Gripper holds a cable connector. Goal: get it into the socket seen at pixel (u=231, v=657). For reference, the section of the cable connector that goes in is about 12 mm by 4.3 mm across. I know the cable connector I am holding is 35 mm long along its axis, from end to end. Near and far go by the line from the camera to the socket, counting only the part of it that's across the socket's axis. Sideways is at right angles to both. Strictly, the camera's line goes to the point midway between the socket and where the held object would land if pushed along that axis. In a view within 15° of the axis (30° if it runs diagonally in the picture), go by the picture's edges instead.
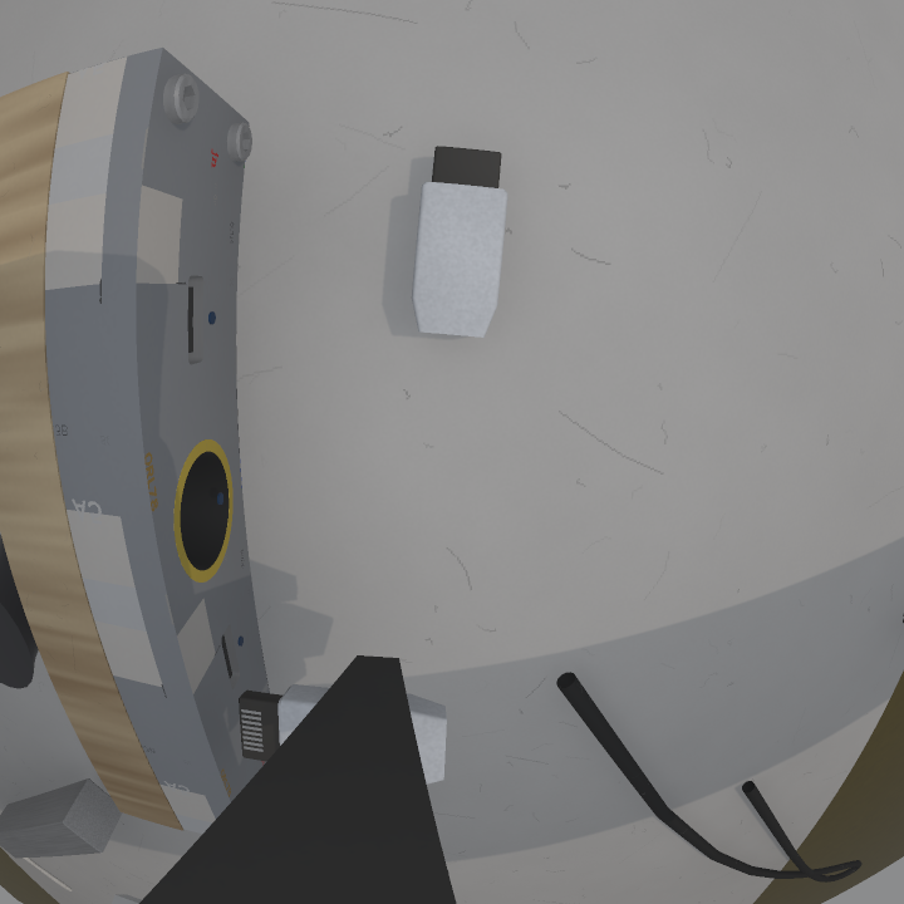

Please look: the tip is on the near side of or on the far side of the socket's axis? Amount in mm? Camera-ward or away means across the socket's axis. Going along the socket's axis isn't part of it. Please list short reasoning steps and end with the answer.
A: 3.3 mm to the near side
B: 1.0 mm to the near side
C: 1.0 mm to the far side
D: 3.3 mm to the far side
Tip at [243, 724], socket at [231, 657]
Gap along the axis ≈ 4.9 mm
Pushed straight in, it lands at [218, 719]
Its miss has a component of 6.4 px to the near side
Scale that way ≈ 1.96 px/mm
Offset = 6.4 / 1.96 = 3.3 mm
Answer: A
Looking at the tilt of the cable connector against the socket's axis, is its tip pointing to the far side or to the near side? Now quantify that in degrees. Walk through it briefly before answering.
If it were straight, the cable connector would be seen about 71° from end-on
It's seen about 71° from end-on
Its back end leans 71 - 71 = 0°
Answer: 0 degrees
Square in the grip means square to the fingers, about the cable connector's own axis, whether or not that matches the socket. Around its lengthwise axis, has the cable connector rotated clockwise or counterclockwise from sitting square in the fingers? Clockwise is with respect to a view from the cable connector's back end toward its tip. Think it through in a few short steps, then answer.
Across its tip, its midline runs from [242, 692] to [246, 753]
Square in the fingers, that would run from [237, 700] to [249, 745]
So it's rolled about 23° clockwise
Answer: clockwise
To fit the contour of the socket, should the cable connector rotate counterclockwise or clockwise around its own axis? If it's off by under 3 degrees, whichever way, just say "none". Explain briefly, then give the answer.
Across its tip, its midline runs from [242, 692] to [246, 753]
Matched to the socket, that would run from [237, 700] to [249, 745]
So it's rolled about 23° clockwise
Answer: counterclockwise
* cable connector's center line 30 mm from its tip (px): [416, 741]
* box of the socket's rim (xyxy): [220, 622, 240, 691]
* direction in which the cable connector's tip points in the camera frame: [-1.00, -0.05, -0.05]
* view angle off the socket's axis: 69 degrees
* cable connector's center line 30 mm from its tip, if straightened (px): [416, 741]
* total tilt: 0 degrees
